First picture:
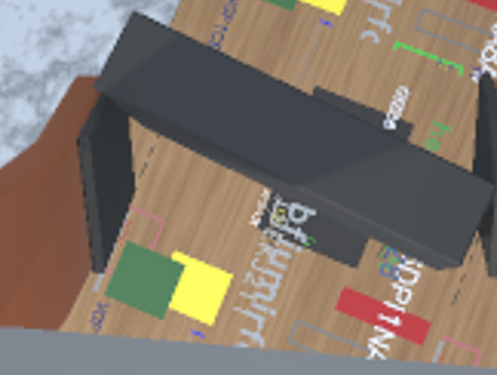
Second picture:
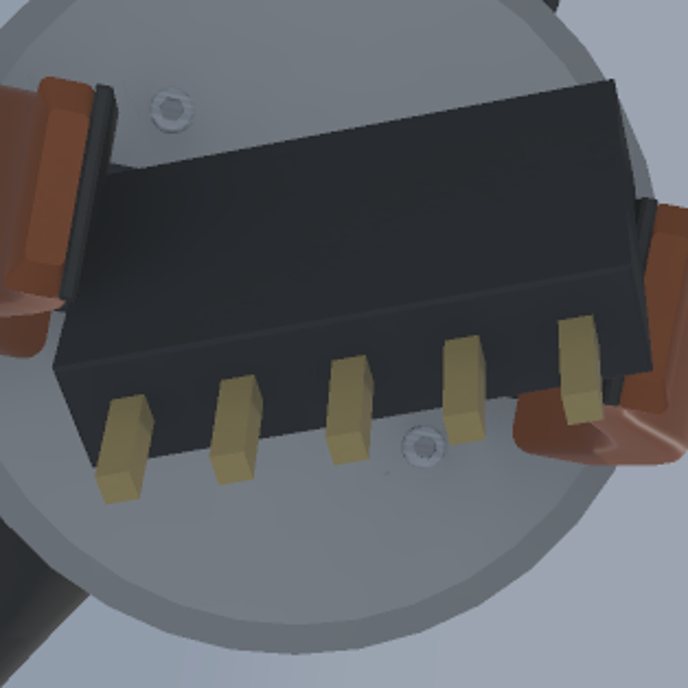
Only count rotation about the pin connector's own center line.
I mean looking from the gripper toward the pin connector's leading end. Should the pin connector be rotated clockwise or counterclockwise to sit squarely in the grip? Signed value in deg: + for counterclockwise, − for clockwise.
25.3
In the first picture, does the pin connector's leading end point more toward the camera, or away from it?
away
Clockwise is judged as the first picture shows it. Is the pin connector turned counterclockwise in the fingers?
no
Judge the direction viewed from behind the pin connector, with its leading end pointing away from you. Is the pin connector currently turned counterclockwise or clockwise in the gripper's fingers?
clockwise
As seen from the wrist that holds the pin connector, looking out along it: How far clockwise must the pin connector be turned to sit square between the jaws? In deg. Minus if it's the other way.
-25.3
